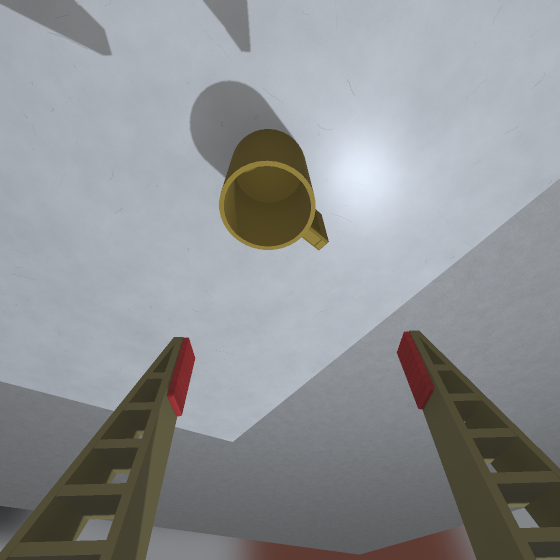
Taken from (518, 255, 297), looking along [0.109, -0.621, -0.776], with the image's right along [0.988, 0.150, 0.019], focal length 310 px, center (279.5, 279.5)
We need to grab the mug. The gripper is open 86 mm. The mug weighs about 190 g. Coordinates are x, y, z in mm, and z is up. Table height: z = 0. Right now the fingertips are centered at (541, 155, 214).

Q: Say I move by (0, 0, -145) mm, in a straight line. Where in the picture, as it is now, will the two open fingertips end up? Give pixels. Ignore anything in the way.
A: (229, 198) and (340, 195)

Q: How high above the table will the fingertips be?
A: 69 mm

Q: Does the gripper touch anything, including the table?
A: Yes.

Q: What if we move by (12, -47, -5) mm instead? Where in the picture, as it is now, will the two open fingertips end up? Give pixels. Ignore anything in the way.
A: (219, 398) and (383, 393)

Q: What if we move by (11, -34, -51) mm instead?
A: (229, 317) and (369, 313)

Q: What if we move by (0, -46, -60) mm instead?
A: (212, 318) and (343, 315)

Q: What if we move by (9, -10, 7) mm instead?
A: (212, 378) and (416, 372)
